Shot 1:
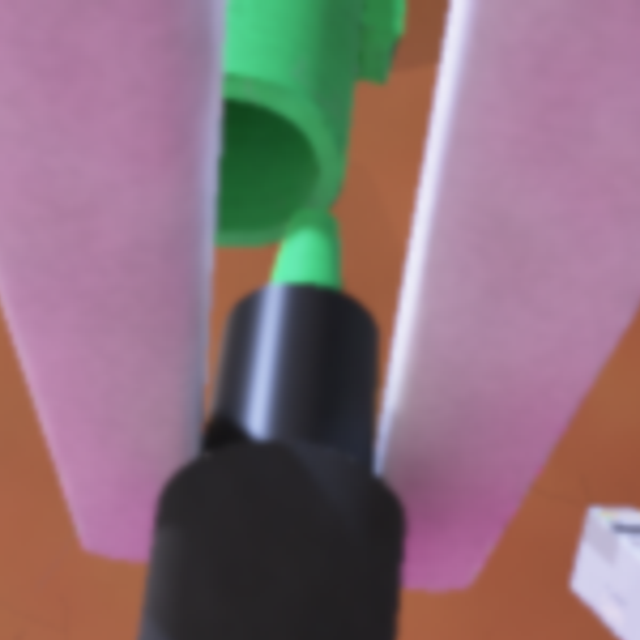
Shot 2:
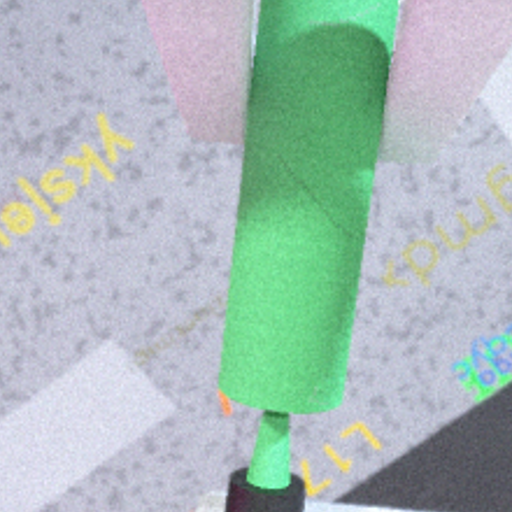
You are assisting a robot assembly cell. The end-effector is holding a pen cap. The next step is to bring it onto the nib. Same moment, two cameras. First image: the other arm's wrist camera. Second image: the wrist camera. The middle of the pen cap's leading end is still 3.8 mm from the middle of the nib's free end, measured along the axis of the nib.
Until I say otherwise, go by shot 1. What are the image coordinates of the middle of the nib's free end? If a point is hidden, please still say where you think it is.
(313, 227)
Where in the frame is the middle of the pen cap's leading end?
(229, 168)
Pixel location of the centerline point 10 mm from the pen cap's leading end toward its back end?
(246, 45)
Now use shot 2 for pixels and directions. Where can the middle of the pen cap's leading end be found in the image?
(279, 394)
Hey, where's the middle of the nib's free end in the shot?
(276, 413)
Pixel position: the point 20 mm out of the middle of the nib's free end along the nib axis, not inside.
(298, 240)
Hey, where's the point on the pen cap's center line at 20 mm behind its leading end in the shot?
(302, 212)
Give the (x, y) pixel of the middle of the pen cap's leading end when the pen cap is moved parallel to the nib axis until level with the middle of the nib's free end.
(275, 427)
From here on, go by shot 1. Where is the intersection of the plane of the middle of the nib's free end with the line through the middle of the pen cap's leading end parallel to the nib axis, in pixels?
(223, 217)
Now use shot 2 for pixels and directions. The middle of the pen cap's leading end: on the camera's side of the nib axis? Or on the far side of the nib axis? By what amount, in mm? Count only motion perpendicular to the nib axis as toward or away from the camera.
5.3 mm to the camera's side
